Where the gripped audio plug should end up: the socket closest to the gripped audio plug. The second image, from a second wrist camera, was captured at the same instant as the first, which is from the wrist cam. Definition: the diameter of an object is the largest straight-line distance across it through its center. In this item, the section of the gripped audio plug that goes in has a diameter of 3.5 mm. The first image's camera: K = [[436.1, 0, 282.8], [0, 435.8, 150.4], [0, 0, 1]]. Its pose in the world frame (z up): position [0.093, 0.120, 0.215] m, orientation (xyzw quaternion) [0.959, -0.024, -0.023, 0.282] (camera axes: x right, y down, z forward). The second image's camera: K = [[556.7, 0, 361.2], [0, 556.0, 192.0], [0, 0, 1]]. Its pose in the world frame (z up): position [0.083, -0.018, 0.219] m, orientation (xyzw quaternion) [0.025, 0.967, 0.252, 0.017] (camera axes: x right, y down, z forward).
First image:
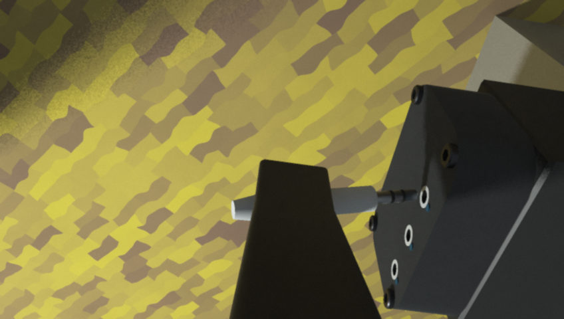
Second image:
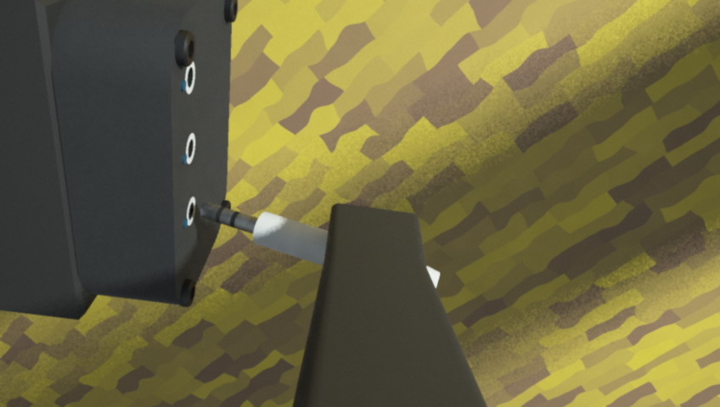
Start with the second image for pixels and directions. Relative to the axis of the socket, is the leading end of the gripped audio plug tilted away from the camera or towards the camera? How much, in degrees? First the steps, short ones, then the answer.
If it were straight, the gripped audio plug would be seen about 77° from end-on
It's seen about 63° from end-on
Its back end leans 77 - 63 = 14° towards the camera, so its leading end points away from the camera
Answer: 14° away
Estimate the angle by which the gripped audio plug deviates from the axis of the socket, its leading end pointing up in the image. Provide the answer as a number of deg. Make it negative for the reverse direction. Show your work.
Leading end at (202, 209)
50 mm back along its center line: (426, 280)
If it were straight, that would be at (431, 239)
The difference has a component of 39.2 px down in the image
At about 4.84 px/mm, that's 39.2 / 4.84 = 8.1 mm
Its back end leans asin(8.1 / 50) = 9° that way, so its leading end points up in the image
Answer: 9
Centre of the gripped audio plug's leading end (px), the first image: (415, 194)
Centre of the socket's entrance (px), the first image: (424, 196)
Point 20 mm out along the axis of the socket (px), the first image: (354, 187)
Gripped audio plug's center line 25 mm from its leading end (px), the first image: (334, 201)
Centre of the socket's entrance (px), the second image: (190, 211)
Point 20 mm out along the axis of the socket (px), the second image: (284, 223)
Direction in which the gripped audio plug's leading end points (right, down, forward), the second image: [-0.94, -0.27, 0.22]
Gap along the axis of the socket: 2.2 mm
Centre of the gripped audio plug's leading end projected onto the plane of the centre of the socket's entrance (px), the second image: (192, 207)
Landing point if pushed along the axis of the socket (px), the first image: (423, 195)
